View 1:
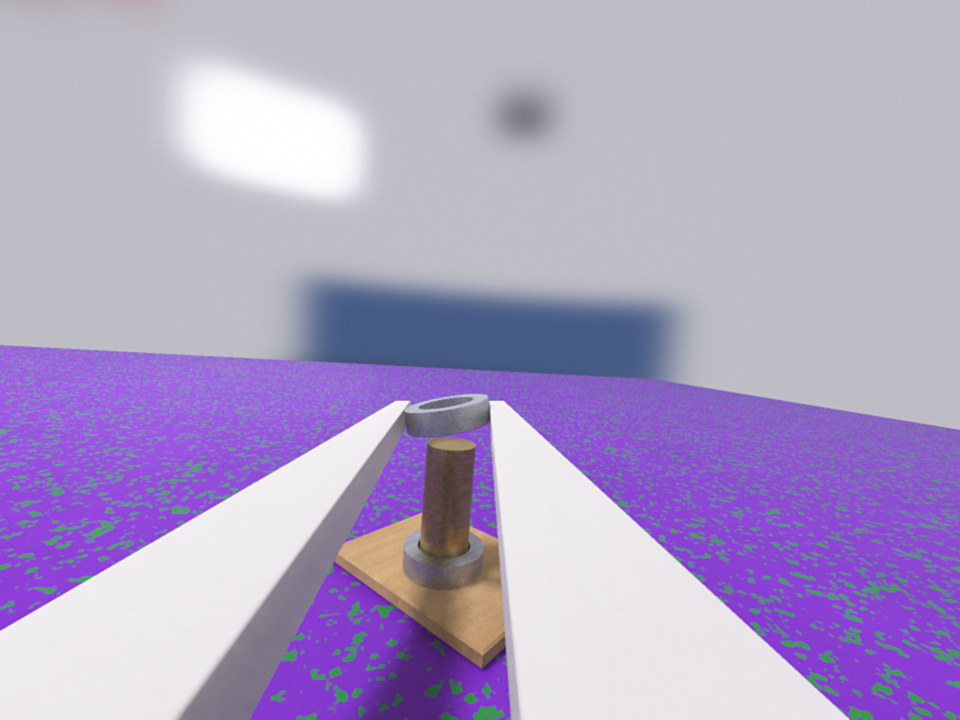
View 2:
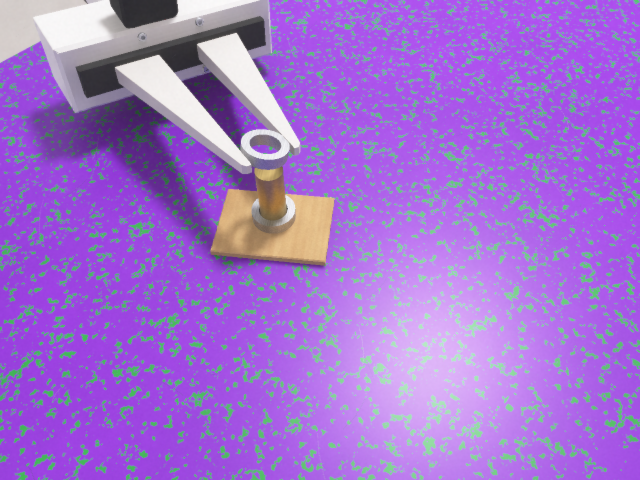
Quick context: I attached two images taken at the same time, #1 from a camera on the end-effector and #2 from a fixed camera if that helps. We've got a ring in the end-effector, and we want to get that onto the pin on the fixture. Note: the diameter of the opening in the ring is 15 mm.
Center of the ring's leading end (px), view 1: (449, 425)
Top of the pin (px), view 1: (451, 443)
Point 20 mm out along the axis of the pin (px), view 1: (456, 373)
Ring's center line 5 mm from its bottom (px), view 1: (446, 407)
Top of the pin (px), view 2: (268, 170)
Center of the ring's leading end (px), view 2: (264, 154)
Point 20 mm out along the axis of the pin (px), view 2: (265, 139)
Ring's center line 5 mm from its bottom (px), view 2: (265, 146)
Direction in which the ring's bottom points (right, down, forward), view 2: [-0.18, 0.69, 0.71]
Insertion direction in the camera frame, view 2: [0.01, 0.60, 0.80]
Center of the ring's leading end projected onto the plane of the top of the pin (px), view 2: (265, 163)
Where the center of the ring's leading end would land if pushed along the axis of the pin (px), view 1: (448, 447)
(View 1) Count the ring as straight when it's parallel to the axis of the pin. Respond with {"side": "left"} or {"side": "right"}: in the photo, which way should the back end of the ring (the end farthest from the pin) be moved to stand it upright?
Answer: {"side": "right"}
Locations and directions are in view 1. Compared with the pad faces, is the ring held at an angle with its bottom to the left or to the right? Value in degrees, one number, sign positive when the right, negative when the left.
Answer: 9
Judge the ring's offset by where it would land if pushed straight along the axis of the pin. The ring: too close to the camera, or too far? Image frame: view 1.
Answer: Too close
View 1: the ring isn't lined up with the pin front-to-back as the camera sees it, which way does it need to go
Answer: back, away from the camera
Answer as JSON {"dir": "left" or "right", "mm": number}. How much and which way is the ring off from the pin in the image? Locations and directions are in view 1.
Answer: {"dir": "left", "mm": 0.8}
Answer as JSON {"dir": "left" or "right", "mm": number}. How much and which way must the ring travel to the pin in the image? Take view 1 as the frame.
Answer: {"dir": "right", "mm": 0.8}
